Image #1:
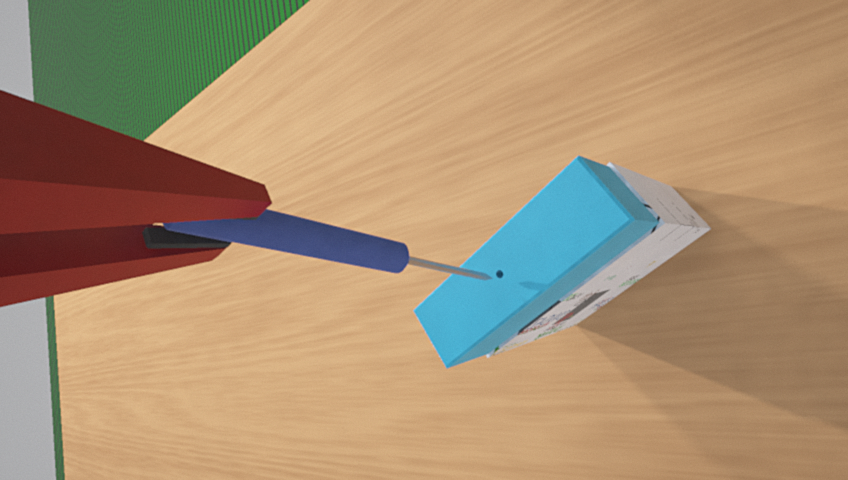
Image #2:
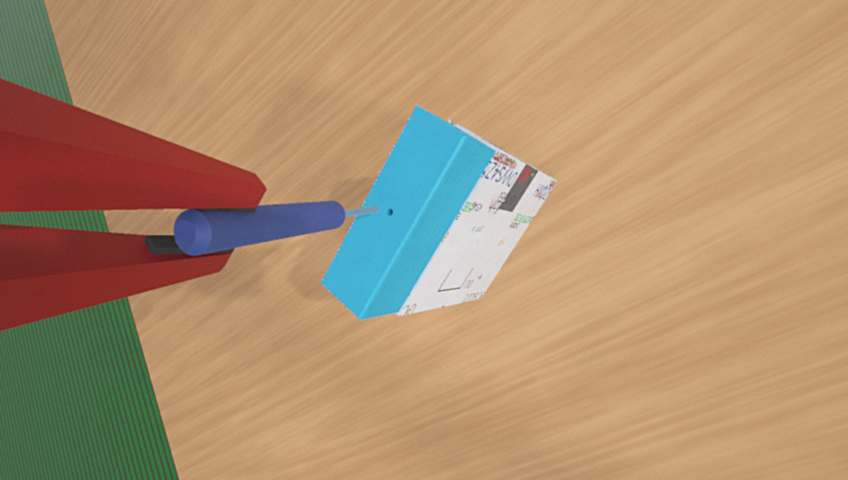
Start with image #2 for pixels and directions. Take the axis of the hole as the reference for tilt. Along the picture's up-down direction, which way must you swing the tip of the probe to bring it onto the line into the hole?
Downward
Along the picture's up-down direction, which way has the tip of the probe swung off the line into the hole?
Upward
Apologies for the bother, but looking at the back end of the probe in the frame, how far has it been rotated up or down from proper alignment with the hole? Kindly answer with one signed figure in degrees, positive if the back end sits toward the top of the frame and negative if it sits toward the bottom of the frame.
-6°
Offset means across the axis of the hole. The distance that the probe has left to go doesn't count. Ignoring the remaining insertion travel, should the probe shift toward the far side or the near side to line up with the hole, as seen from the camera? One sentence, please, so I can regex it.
It should shift toward the near side.
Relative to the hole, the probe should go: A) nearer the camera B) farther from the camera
A
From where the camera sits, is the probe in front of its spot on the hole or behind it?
behind
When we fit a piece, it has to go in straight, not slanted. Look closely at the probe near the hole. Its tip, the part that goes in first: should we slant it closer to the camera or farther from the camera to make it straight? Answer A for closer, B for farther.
A
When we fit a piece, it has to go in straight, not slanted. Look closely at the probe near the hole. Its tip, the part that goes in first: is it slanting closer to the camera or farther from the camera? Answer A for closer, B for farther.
B
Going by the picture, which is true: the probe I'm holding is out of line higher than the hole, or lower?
higher
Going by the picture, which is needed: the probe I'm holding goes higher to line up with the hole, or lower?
lower
